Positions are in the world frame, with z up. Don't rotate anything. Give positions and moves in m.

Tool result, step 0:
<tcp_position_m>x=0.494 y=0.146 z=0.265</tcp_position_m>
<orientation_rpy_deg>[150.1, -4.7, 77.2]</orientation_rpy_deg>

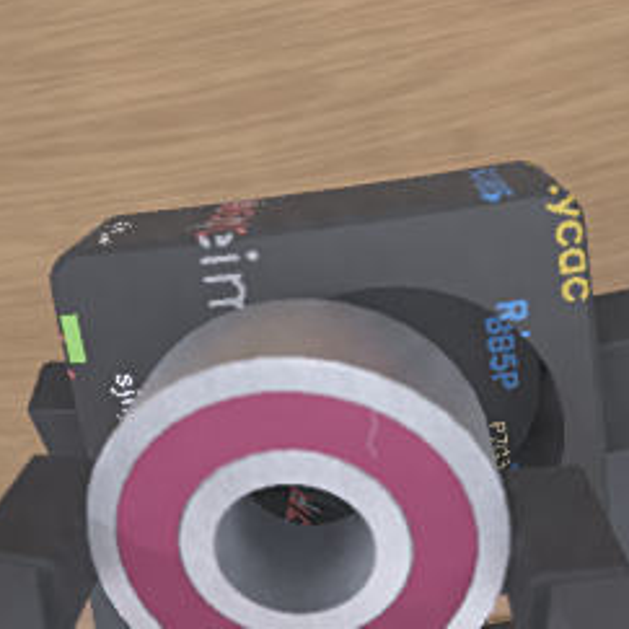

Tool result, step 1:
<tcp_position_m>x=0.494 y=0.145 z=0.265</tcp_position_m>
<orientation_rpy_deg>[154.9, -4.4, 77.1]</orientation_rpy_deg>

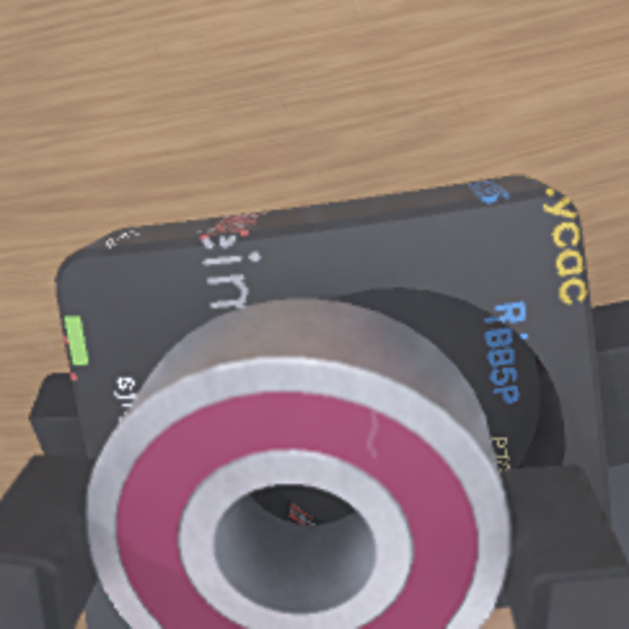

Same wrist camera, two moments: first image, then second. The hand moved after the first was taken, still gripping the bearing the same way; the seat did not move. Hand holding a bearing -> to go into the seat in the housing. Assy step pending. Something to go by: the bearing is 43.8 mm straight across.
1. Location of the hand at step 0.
x=0.494 y=0.146 z=0.265

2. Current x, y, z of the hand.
x=0.494 y=0.145 z=0.265
